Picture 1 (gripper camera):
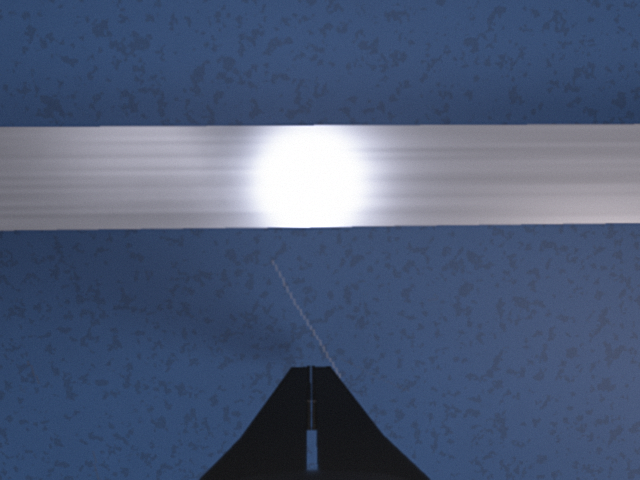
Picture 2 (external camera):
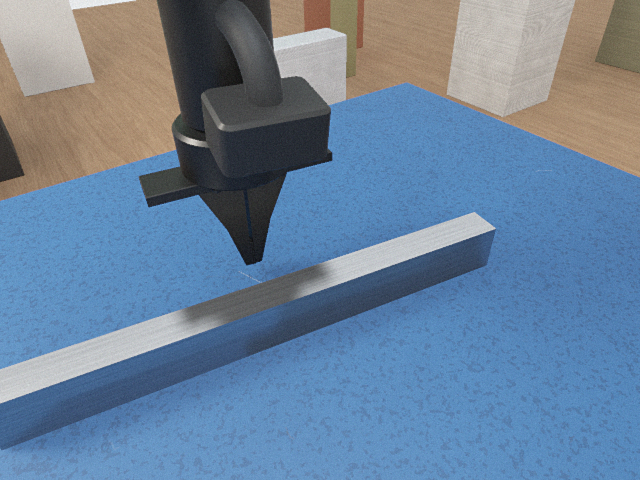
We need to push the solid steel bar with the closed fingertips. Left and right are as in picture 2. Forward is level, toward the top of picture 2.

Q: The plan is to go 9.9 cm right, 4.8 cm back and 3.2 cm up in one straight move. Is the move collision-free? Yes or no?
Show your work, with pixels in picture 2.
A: Path of the gripper's tip: (252, 260) to (433, 272)
Height above the table: 0.9 cm to 4.0 cm
After 5.2 cm, a finger hits the solid steel bar at (317, 265).
Answer: No
